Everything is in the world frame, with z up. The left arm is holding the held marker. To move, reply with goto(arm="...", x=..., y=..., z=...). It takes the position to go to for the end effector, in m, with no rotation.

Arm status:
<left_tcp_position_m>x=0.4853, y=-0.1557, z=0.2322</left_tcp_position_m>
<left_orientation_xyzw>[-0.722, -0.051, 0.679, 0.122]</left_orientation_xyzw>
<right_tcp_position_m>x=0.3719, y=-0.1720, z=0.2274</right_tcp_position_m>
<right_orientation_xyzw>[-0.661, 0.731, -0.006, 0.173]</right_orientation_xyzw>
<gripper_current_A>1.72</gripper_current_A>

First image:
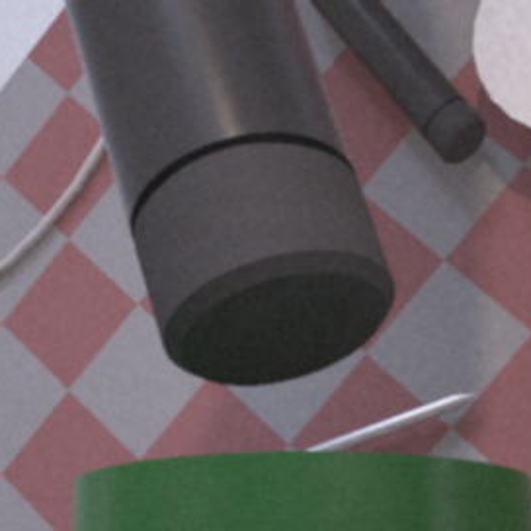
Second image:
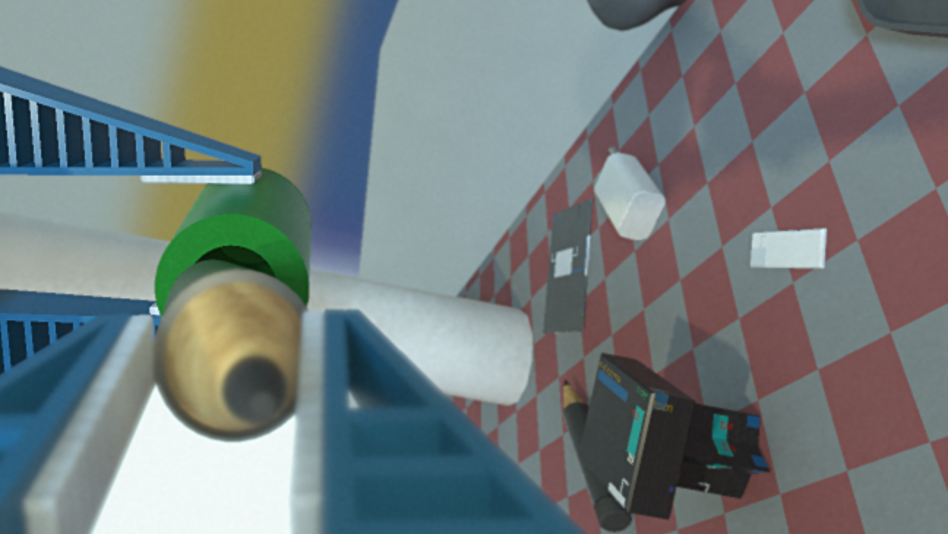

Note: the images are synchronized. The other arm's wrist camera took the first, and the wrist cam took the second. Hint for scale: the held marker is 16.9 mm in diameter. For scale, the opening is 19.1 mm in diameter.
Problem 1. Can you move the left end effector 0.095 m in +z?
goto(arm="left", x=0.4853, y=-0.1557, z=0.3272)
